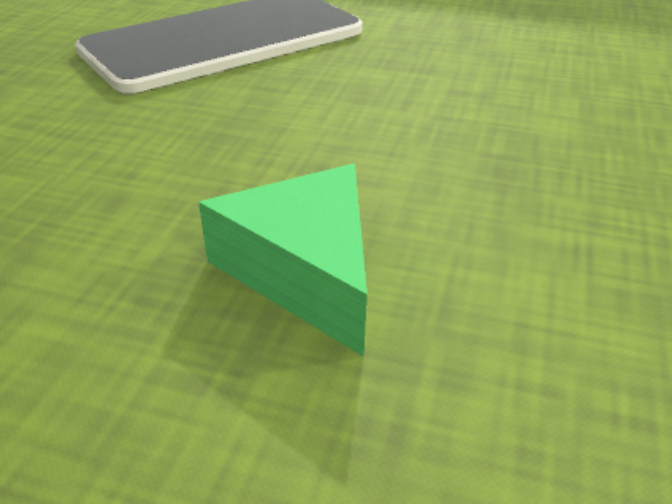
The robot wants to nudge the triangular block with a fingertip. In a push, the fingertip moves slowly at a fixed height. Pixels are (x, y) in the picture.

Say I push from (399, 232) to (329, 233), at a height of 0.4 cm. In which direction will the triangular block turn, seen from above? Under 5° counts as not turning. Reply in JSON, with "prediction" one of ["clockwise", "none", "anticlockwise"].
{"prediction": "anticlockwise"}
